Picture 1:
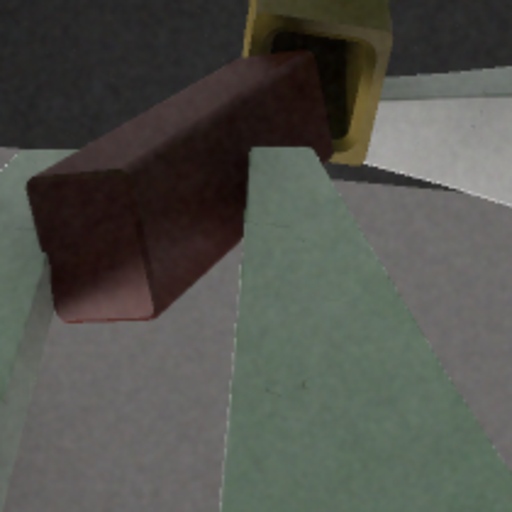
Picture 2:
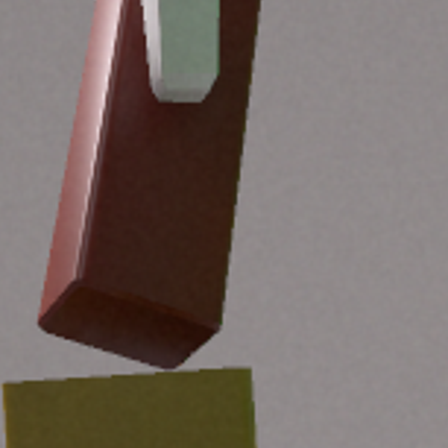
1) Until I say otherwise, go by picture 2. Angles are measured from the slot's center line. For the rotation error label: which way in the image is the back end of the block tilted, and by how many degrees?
Right, 11°
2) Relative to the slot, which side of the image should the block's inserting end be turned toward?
Right
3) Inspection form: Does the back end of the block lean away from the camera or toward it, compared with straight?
The back end leans 23° away from the camera.
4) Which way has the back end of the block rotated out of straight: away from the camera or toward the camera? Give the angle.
Away from the camera, 23°
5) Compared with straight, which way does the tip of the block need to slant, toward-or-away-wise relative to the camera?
Away from the camera
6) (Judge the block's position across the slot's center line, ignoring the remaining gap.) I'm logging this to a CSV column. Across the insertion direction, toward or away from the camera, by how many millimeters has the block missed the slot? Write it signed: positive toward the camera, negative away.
-4
